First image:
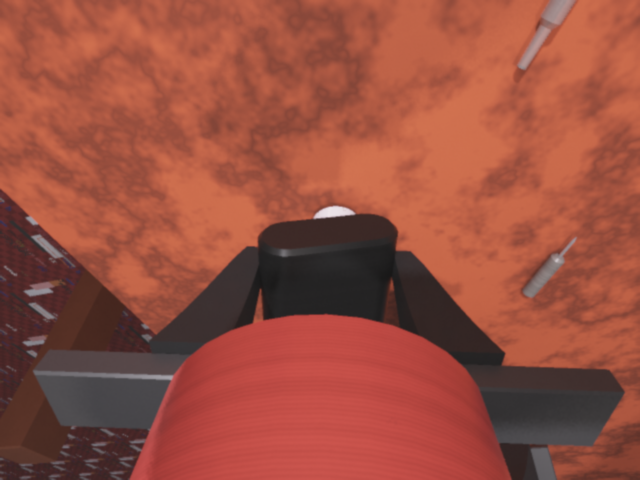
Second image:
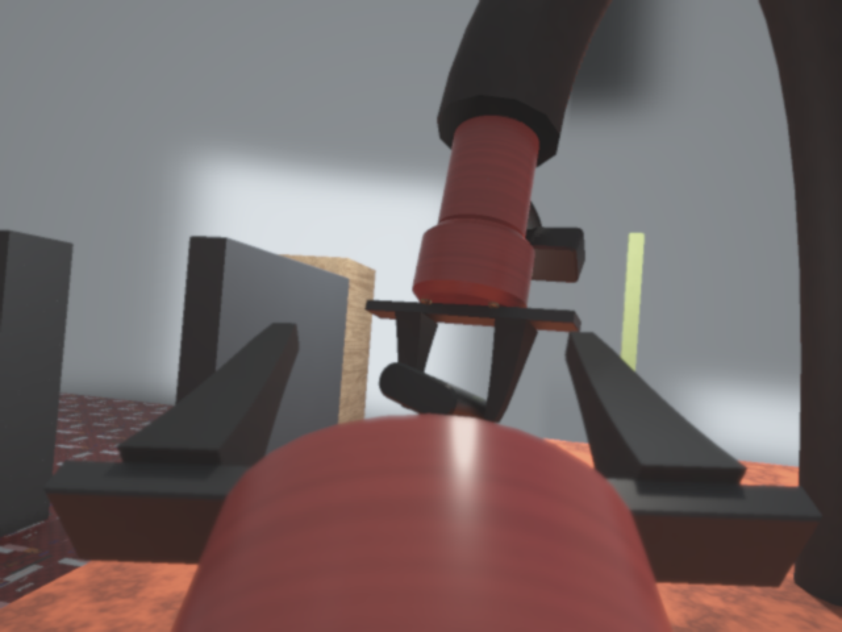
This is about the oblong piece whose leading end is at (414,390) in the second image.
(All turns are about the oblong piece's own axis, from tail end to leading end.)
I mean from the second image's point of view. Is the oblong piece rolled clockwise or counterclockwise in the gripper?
Clockwise

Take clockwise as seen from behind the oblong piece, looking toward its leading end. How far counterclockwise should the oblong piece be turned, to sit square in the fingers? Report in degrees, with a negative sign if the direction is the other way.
-16

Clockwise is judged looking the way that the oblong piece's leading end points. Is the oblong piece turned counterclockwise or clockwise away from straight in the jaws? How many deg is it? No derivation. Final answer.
Counterclockwise, 16 deg

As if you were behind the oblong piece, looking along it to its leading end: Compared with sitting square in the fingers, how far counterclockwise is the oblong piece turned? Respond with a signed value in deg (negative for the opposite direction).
+16
